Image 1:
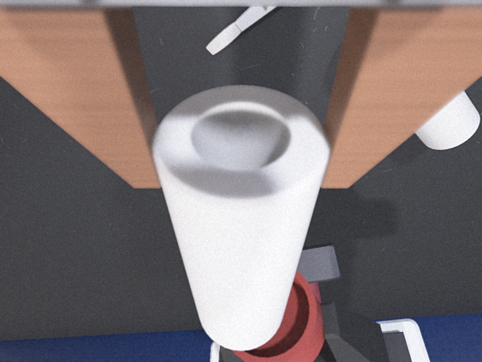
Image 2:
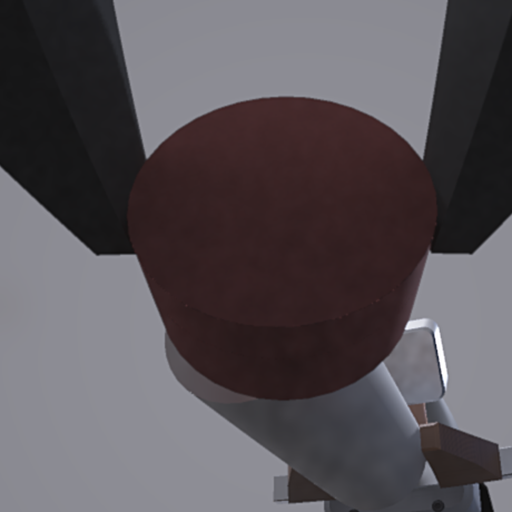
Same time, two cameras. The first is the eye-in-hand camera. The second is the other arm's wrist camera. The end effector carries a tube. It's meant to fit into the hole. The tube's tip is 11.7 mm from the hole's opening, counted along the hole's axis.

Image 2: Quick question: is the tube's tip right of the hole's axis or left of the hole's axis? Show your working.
Leading end at (245, 314), hole at (285, 281)
Gap along the axis ≈ 11.7 mm
Pushed straight in, it lands at (240, 281)
Its miss has a component of 45.2 px left
Scale that way ≈ 5.47 px/mm
Offset = 45.2 / 5.47 = 8.3 mm
Final answer: left

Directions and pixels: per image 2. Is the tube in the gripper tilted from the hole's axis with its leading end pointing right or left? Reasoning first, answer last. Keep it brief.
Leading end at (245, 314)
50 mm back along its center line: (325, 404)
If it were straight, that would be at (262, 408)
The difference has a component of 63.1 px right
At about 3.67 px/mm, that's 63.1 / 3.67 = 17.2 mm
Its rear end leans asin(17.2 / 50) = 20° that way, so its leading end points left
Final answer: left

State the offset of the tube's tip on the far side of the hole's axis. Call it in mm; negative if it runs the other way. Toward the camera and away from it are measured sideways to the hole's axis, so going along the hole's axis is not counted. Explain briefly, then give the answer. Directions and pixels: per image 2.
Image 2: leading end at (245, 314), hole at (285, 281)
Image 1: leading end at (241, 303), hole at (266, 309)
Let g be the gap along the axis, d the offset away from image 2's camera, and s the offset to the right in image 2
s ≈ -8.3 mm
In image 2 it looks 6.1 mm out along the axis: 0.57 g - 0.82 d - 0.06 s = 6.1
In image 1 it looks -6.6 mm across the axis (right is positive): -0.72 d + 0.69 s = -6.6
Solving: g = 11.6 mm, d = 1.2 mm
Final answer: +1.2

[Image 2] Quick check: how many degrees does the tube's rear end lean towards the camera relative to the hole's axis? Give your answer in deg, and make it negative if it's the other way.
+3
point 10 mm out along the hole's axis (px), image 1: (259, 302)
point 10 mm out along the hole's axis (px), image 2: (287, 310)
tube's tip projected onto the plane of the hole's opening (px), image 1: (249, 312)

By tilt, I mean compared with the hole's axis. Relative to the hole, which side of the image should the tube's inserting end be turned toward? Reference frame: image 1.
Right

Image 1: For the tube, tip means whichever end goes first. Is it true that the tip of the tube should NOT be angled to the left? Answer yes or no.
yes
